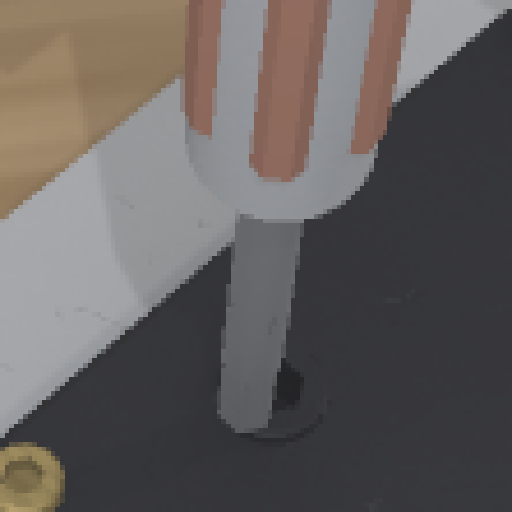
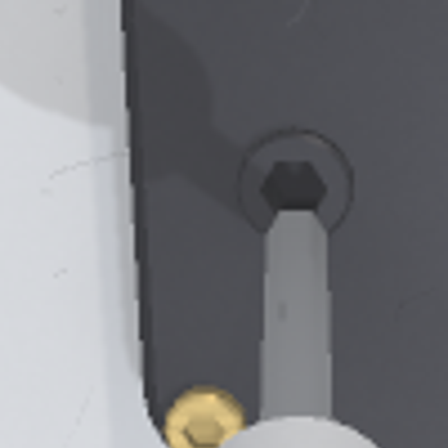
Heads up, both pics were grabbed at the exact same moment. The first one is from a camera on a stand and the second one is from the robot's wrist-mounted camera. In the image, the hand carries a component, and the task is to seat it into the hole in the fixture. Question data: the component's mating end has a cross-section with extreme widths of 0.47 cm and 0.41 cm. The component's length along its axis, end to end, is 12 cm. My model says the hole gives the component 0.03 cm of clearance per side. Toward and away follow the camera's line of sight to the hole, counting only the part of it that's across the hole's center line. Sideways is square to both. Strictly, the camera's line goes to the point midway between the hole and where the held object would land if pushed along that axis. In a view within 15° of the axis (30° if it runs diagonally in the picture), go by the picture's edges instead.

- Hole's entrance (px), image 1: (272, 385)
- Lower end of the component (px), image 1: (245, 408)
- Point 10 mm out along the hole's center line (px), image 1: (277, 316)
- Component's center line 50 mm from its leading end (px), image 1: (285, 99)
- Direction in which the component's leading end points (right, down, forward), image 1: [0.00, 0.36, 0.93]
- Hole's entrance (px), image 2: (293, 190)
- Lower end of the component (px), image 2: (296, 232)
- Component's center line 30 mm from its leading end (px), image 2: (296, 399)
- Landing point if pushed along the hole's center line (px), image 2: (297, 231)
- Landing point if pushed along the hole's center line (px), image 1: (245, 411)
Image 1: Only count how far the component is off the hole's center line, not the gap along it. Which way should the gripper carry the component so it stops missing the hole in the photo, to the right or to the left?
It should carry it to the right.
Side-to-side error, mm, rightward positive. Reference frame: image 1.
-2.1 mm
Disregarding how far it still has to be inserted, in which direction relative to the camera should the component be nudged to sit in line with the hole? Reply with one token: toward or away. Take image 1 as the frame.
away
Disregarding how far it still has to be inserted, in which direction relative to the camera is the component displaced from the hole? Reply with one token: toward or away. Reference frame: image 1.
toward
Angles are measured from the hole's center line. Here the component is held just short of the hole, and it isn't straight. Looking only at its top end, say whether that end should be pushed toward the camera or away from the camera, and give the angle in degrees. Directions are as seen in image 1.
Away from the camera, 8.2°
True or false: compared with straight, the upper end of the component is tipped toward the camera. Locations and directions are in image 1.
True
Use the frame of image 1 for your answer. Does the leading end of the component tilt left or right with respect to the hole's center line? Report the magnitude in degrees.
Left, 1.8°
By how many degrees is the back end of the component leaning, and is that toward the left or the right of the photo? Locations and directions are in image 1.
1.8°, toward the right.
